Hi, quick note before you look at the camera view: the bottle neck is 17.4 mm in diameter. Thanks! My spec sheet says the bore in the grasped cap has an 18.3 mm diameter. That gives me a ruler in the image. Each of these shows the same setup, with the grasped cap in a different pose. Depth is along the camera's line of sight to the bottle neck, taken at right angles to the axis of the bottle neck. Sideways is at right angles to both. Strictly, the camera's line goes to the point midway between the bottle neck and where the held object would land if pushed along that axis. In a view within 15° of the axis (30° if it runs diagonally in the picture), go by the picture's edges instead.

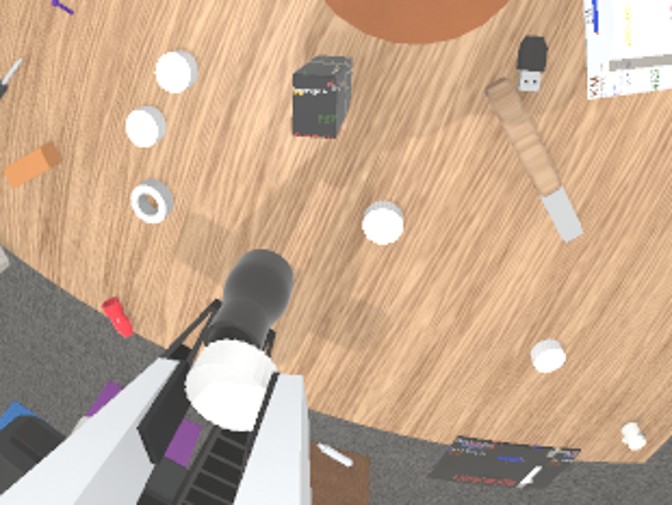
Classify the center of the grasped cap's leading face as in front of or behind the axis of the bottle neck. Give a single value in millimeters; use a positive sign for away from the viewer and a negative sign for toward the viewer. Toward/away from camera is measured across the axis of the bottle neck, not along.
+2
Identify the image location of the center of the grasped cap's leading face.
(239, 373)
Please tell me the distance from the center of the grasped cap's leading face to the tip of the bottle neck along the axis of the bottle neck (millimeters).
9 mm

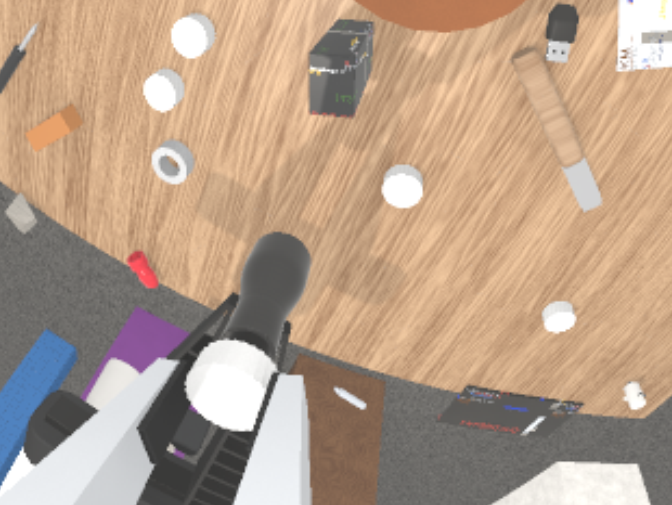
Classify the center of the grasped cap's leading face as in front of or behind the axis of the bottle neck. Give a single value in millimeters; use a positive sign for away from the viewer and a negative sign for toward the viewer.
-3
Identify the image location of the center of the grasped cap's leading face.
(239, 373)
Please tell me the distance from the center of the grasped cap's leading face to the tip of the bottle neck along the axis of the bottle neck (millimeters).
16 mm

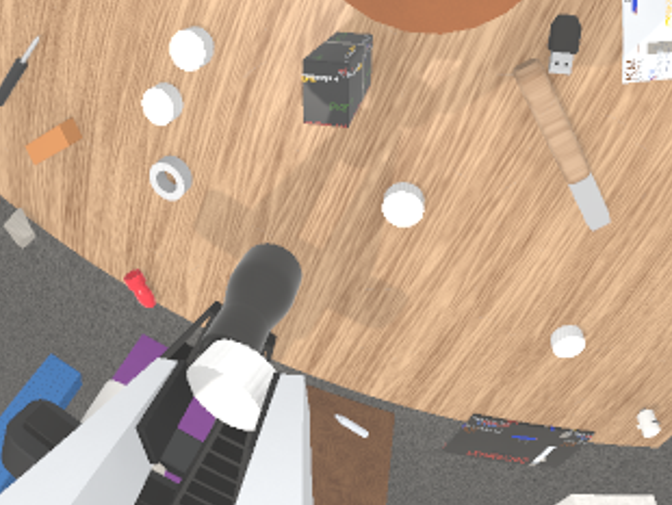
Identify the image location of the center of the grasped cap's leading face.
(245, 372)
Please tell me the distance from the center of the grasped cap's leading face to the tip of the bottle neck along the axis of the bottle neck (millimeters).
7 mm

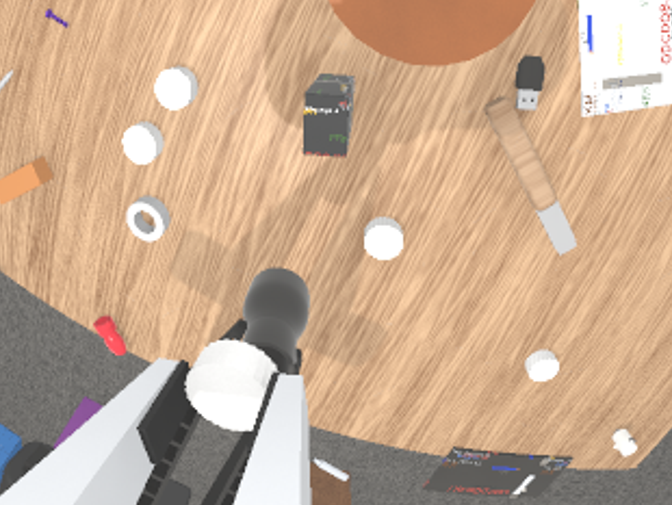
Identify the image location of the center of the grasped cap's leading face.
(239, 373)
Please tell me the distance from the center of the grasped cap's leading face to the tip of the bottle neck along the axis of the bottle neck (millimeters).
8 mm
